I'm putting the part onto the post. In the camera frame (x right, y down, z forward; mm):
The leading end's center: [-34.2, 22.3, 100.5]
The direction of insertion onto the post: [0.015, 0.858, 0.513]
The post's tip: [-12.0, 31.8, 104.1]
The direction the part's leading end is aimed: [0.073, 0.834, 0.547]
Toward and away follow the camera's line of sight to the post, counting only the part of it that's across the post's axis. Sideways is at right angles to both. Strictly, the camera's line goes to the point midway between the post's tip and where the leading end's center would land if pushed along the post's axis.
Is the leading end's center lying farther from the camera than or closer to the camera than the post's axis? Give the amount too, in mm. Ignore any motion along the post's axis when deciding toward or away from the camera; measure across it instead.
Farther, 8.6 mm

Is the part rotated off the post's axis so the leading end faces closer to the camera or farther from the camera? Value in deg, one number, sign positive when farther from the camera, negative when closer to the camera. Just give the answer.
1

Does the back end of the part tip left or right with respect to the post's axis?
Left

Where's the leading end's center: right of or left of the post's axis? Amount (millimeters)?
Left, 20.3 mm
